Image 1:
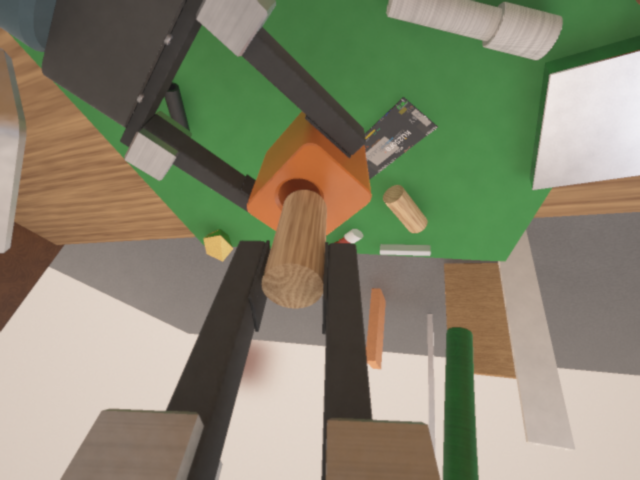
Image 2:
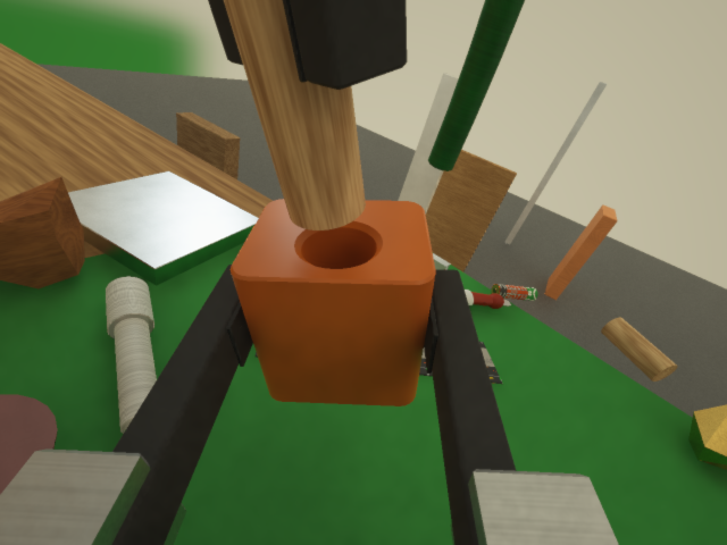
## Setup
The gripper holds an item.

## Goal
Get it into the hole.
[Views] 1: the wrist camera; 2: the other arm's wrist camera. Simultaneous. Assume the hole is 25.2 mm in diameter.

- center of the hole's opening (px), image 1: (299, 198)
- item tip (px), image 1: (305, 209)
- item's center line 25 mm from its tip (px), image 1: (300, 235)
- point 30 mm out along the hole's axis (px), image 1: (293, 233)
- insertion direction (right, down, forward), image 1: [0.04, -0.69, 0.72]
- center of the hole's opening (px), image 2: (338, 242)
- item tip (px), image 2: (327, 207)
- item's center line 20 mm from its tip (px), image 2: (314, 145)
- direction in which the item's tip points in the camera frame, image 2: [0.10, 0.72, 0.69]
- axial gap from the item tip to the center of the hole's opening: 11.2 mm
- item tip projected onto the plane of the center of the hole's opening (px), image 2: (329, 237)
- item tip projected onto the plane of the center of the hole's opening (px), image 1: (306, 198)
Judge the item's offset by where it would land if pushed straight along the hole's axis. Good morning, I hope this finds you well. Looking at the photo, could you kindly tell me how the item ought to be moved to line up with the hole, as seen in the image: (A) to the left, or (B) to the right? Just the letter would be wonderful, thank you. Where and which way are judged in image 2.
B
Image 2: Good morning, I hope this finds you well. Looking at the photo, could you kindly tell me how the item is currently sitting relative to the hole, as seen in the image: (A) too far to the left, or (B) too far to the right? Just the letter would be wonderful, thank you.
A
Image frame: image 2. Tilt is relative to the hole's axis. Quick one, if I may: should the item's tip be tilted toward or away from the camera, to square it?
Toward
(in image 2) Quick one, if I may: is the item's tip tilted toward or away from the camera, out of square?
Away
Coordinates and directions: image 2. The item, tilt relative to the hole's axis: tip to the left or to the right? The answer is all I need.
right
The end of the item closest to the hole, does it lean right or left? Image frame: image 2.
It leans right.
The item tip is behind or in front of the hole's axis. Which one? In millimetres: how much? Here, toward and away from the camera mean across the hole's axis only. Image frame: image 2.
3.2 mm behind
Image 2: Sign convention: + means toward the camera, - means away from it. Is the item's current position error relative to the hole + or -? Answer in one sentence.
The error is -.
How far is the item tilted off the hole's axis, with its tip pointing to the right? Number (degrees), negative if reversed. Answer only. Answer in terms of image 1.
1
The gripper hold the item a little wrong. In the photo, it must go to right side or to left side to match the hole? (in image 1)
Left side
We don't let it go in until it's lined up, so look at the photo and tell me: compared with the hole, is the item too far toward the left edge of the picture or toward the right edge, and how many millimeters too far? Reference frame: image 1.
Toward the right edge, 4.1 mm
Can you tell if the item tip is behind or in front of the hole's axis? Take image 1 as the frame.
in front
